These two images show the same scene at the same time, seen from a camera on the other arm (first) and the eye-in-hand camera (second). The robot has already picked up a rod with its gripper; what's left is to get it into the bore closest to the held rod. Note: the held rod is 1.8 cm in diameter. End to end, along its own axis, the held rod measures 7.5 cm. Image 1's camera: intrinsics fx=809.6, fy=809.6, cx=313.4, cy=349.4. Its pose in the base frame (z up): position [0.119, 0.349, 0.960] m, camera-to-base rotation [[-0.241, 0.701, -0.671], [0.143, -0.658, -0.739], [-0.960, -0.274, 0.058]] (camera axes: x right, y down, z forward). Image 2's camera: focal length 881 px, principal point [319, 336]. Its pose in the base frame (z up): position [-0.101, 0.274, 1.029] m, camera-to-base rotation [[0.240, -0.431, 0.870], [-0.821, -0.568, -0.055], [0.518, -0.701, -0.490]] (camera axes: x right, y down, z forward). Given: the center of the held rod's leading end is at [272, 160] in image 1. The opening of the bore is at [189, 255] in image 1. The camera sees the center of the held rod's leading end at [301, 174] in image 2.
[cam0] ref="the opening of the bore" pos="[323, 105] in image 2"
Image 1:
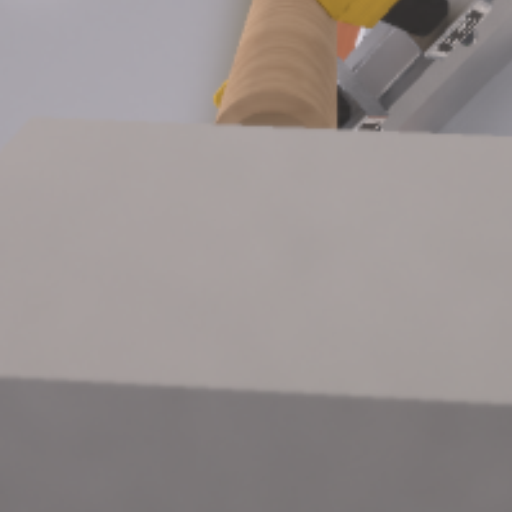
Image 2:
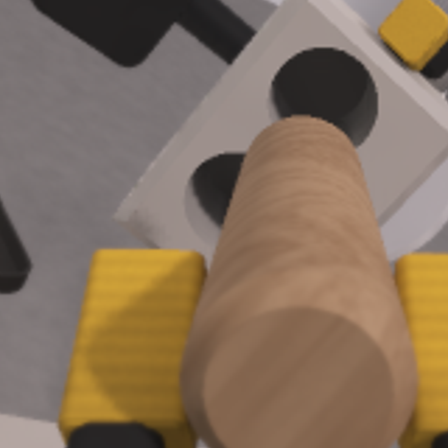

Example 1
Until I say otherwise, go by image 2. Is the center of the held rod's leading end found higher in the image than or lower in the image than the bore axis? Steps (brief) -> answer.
Tip at [301, 174], bore at [323, 105]
Gap along the axis ≈ 28.6 mm
Pushed straight in, it lands at [305, 134]
Its miss has a component of 29.3 px down in the image
Scale that way ≈ 5.6 px/mm
Offset = 29.3 / 5.6 = 5.2 mm
Answer: Lower

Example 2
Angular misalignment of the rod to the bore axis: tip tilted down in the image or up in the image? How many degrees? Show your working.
Tip at [301, 174]
50 mm back along its center line: [300, 281]
If it were straight, that would be at [292, 300]
The difference has a component of 18.3 px up in the image
At about 9.24 px/mm, that's 18.3 / 9.24 = 2.0 mm
Its rear end leans asin(2.0 / 50) = 2° that way, so its tip points down in the image
Answer: 2° down

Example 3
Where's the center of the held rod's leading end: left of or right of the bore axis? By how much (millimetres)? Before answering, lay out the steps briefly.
Tip at [301, 174], bore at [323, 105]
Gap along the axis ≈ 28.6 mm
Pushed straight in, it lands at [305, 134]
Its miss has a component of 18.1 px left
Scale that way ≈ 5.54 px/mm
Offset = 18.1 / 5.54 = 3.3 mm
Answer: 3.3 mm left

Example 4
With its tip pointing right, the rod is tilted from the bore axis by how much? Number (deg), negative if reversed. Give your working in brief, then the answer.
Tip at [301, 174]
50 mm back along its center line: [300, 281]
If it were straight, that would be at [292, 300]
The difference has a component of 8.7 px right
At about 9.95 px/mm, that's 8.7 / 9.95 = 0.9 mm
Its rear end leans asin(0.9 / 50) = 1° that way, so its tip points left
Answer: -1

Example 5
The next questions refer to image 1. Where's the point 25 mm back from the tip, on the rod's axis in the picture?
[282, 95]

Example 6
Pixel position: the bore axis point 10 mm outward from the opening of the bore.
[205, 213]

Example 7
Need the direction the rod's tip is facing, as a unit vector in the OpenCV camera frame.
[-0.02, 0.61, -0.79]

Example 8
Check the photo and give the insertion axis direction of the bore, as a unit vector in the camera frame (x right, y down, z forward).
[-0.06, 0.60, -0.80]

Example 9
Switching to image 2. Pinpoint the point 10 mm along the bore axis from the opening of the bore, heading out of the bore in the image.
[323, 115]

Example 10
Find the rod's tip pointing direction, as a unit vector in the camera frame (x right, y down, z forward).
[-0.02, -0.38, 0.92]

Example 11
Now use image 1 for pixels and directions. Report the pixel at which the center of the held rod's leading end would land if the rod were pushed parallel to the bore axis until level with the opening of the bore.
[245, 266]

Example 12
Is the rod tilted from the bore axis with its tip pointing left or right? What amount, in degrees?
2° right
